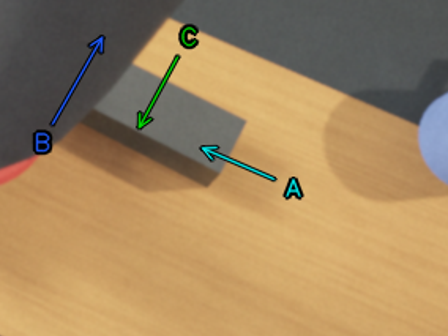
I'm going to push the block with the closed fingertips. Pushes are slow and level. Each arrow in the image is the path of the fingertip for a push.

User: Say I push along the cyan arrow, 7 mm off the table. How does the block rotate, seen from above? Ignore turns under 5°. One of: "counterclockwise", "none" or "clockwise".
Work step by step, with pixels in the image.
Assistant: The push goes from (274, 179) to (202, 148).
In the image, it goes mostly left.
The center of mass is at (150, 118). Projected to the push's height, it's at (149, 125).
The push's line passes through the center of mass.
Pushing left, through the center of mass, slides it with almost no turn.
Answer: none
